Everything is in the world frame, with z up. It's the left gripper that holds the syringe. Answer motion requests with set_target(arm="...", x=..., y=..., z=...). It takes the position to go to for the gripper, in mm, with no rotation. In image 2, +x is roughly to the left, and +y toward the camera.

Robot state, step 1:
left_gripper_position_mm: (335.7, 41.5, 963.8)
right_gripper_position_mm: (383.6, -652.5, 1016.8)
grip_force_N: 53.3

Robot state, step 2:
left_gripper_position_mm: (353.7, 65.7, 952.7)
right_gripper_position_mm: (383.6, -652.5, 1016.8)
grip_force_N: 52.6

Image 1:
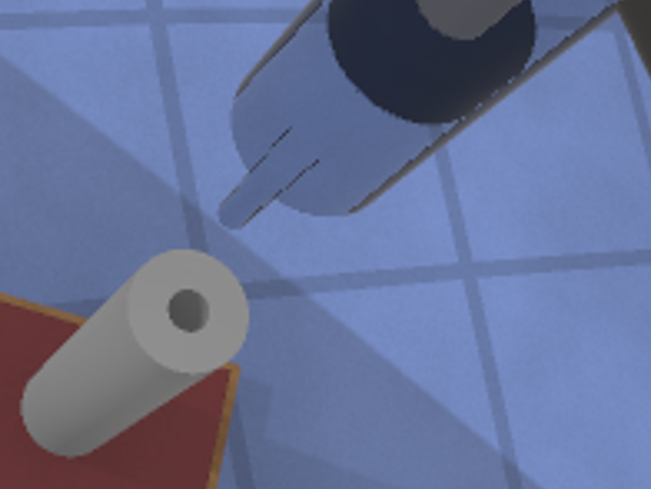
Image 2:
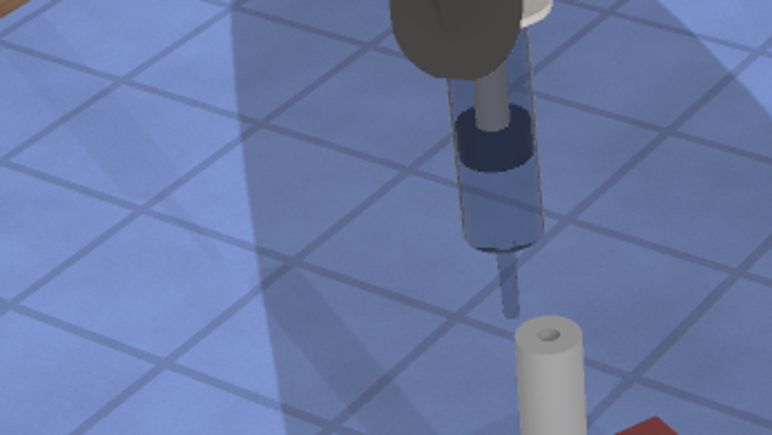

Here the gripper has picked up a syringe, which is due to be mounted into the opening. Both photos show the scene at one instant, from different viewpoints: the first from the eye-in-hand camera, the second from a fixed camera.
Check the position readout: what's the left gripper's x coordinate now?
353.7 mm
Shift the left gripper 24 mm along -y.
set_target(arm="left", x=353.7, y=41.7, z=952.7)
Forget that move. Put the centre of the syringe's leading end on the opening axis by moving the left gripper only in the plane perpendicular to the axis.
set_target(arm="left", x=347.5, y=61.5, z=952.7)
